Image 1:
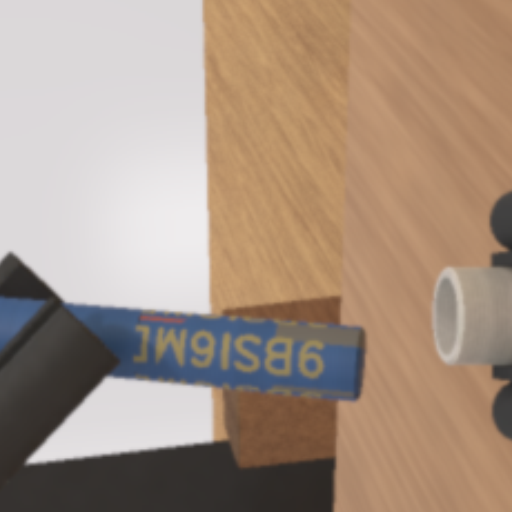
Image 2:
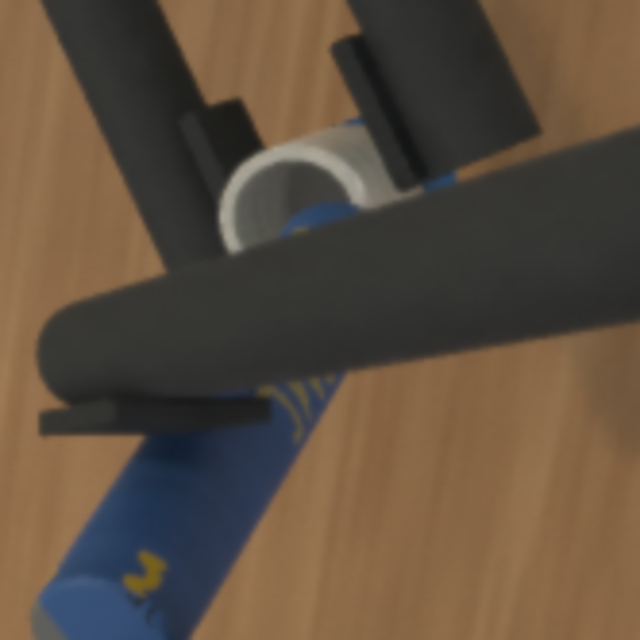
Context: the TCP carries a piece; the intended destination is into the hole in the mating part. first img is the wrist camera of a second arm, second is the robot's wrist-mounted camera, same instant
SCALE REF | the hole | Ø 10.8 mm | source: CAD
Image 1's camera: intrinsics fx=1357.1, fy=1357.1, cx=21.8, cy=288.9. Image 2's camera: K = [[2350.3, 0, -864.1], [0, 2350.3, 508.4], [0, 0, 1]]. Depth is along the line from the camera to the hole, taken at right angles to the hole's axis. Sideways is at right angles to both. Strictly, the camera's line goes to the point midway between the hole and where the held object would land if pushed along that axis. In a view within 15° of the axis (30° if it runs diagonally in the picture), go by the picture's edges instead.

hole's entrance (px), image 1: (446, 316)
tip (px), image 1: (362, 364)
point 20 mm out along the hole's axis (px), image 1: (299, 316)
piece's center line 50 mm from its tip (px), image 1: (26, 334)
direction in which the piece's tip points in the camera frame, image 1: [0.94, 0.07, -0.32]
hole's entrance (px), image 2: (292, 217)
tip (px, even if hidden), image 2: (342, 253)
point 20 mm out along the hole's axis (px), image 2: (205, 254)
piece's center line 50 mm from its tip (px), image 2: (146, 566)
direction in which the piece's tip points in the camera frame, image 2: [0.60, -0.54, 0.59]
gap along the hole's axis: 10.4 mm
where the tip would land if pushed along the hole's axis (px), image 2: (384, 233)
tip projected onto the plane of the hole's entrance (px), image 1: (436, 364)
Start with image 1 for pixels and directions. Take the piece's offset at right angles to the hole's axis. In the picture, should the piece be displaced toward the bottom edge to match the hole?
No
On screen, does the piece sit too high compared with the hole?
No
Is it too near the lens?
No
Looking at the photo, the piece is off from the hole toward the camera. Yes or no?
No
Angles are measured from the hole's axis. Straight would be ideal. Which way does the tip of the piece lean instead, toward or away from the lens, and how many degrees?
Toward the lens, 18°
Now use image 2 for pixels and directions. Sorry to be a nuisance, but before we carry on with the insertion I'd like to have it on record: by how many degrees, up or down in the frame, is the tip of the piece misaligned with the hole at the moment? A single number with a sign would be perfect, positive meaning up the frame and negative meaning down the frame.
+18°
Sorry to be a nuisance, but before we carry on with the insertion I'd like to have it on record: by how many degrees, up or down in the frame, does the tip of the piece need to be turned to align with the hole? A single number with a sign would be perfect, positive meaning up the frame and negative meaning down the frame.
-18°
